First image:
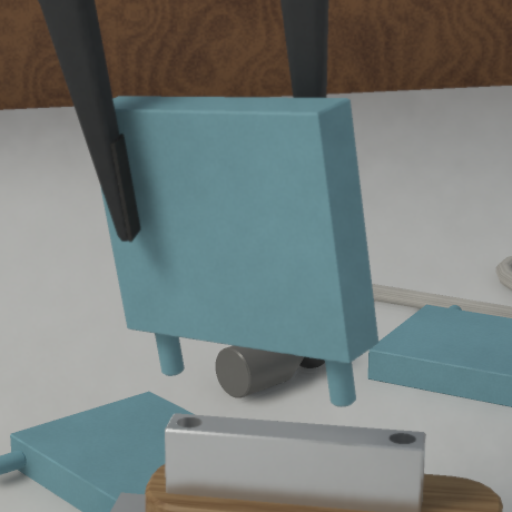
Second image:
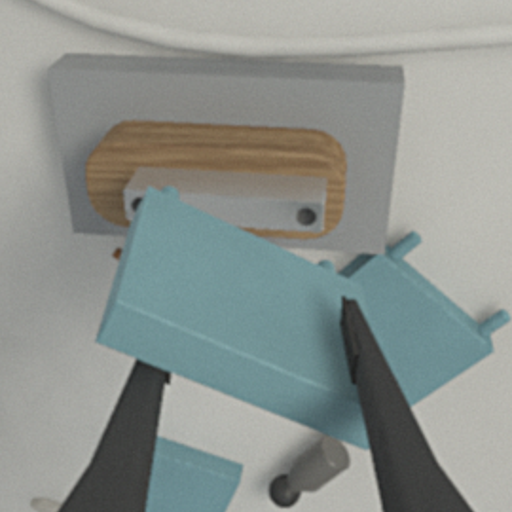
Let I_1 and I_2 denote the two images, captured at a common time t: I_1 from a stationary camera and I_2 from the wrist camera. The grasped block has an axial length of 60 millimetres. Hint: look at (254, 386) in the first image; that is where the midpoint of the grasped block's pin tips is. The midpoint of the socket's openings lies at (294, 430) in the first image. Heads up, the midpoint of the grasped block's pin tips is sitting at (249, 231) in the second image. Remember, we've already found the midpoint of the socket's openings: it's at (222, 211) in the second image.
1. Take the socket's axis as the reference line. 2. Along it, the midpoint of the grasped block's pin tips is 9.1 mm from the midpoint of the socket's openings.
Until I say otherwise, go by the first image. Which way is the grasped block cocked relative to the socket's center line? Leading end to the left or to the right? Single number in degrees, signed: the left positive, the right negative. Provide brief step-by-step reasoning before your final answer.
Leading end at (254, 386)
50 mm back along its center line: (218, 156)
If it were straight, that would be at (255, 151)
The difference has a component of 36.9 px to the left
At about 5.11 px/mm, that's 36.9 / 5.11 = 7.2 mm
Its back end leans asin(7.2 / 50) = 8° that way, so its leading end points to the right
Answer: -8

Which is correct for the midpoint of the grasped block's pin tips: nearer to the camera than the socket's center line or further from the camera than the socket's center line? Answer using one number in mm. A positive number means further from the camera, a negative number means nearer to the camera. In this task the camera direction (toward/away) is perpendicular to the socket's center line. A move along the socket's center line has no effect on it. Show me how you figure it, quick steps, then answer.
The first image: leading end at (254, 386), socket at (294, 430)
The second image: leading end at (249, 231), socket at (222, 211)
Let g be the gap along the axis, d the offset away from the first image's camera, and s the offset to the right in the first image
s ≈ -8.4 mm
In the first image it looks 9.0 mm out along the axis: 0.91 g + 0.41 d + 0.01 s = 9.0
In the second image it looks 2.5 mm out along the axis: 0.5 g + 0.77 d + 0.39 s = 2.5
Solving: g = 9.3 mm, d = 1.4 mm
Answer: +1.4

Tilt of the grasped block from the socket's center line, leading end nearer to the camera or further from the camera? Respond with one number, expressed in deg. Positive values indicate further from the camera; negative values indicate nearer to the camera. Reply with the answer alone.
+1

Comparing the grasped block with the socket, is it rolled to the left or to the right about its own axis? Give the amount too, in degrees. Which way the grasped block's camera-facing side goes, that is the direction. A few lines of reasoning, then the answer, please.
Across its leading end, its midline runs from (165, 370) to (354, 404)
Matched to the socket, that would run from (140, 393) to (373, 379)
So it's rolled about 28° to the left
Answer: Left, 28 degrees

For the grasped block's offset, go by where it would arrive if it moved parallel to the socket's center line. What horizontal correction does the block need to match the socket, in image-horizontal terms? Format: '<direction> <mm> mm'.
right 8.4 mm

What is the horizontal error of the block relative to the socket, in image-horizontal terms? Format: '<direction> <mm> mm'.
left 8.4 mm

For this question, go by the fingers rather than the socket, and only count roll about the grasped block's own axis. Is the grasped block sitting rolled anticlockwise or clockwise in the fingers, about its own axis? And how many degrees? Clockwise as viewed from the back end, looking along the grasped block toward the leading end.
Clockwise, 28 degrees
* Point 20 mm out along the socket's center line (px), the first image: (295, 341)
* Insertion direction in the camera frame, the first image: [0.03, 0.93, 0.38]
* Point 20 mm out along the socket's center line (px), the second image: (208, 250)
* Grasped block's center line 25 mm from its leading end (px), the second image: (249, 282)
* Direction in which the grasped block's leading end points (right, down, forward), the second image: [0.00, -0.52, 0.85]
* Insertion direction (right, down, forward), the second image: [0.14, -0.55, 0.82]
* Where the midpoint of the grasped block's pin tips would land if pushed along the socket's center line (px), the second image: (254, 214)
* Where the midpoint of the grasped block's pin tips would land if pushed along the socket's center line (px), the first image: (254, 426)
